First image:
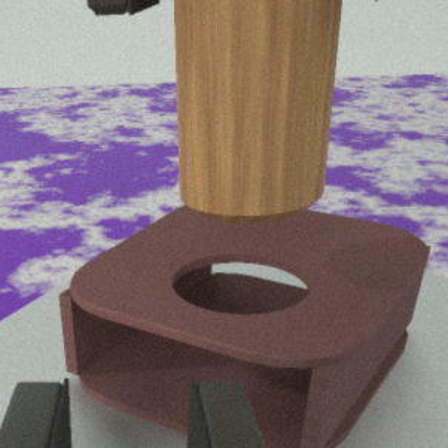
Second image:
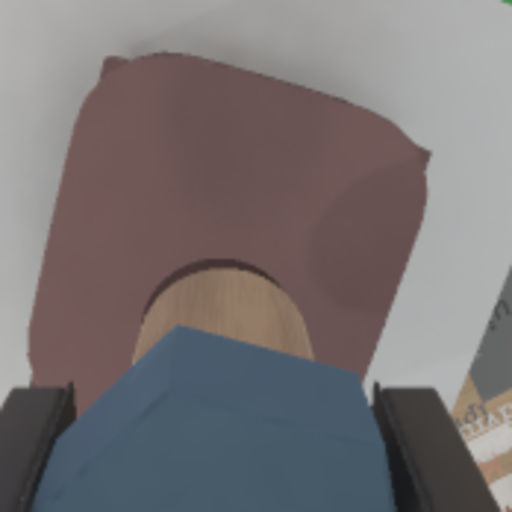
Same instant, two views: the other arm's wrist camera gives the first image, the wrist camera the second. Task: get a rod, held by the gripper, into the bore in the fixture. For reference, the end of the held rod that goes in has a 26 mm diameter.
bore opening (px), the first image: (240, 281)
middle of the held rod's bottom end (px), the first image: (250, 202)
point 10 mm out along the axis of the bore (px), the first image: (244, 231)
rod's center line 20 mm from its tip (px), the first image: (254, 81)
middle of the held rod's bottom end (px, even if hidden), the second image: (223, 345)
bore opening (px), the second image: (218, 333)
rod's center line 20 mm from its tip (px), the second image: (223, 398)
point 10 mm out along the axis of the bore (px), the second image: (221, 354)
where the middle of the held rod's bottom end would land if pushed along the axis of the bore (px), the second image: (219, 315)
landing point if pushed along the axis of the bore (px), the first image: (244, 275)

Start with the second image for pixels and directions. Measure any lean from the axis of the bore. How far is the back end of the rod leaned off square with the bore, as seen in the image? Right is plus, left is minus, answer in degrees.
-2.9°

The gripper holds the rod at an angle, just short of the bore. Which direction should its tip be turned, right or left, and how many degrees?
Left, 2.9 degrees

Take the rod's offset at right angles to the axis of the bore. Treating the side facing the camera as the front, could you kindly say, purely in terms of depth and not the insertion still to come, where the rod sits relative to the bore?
In front of it

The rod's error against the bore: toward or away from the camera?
Toward

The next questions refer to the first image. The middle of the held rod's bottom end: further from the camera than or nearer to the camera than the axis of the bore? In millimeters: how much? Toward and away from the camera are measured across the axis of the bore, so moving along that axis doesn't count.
further, 3.1 mm

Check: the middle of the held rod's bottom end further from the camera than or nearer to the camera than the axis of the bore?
further

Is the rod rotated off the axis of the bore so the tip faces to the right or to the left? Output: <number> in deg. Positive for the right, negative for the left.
2.9
